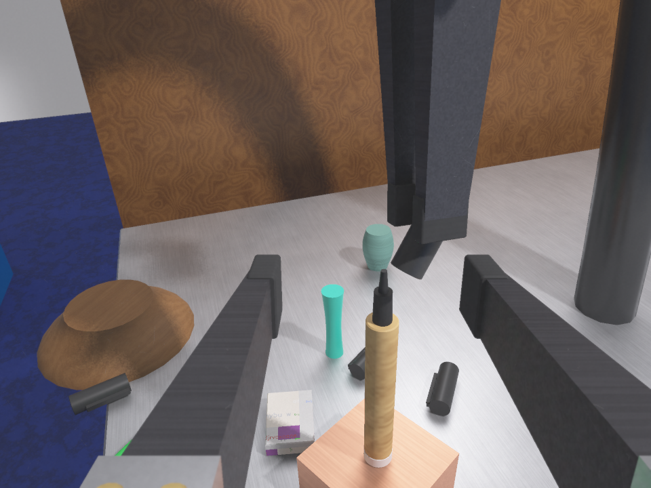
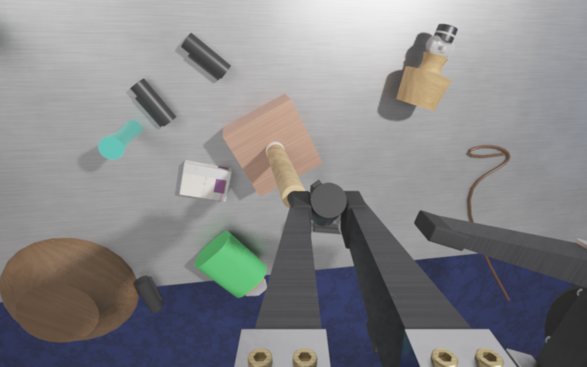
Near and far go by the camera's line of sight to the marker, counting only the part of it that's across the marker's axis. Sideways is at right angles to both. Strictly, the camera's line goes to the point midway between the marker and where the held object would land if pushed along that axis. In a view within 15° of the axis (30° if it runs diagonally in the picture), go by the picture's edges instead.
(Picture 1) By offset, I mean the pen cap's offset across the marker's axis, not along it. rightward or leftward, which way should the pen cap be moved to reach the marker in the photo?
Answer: leftward
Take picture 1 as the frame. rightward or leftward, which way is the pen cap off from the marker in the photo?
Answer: rightward
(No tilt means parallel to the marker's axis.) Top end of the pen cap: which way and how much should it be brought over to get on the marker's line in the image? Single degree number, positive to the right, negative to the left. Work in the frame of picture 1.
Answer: -26°
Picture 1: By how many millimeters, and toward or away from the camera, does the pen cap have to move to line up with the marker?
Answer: 6.0 mm away from the camera.
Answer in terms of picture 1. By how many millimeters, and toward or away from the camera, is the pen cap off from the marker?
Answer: 6.0 mm toward the camera.
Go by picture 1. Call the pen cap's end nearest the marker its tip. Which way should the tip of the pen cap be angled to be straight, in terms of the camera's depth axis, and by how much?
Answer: Away from the camera, 27°
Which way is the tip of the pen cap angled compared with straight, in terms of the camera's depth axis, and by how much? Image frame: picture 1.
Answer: Toward the camera, 27°
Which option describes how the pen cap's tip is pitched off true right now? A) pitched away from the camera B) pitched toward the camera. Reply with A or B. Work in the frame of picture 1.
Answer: B
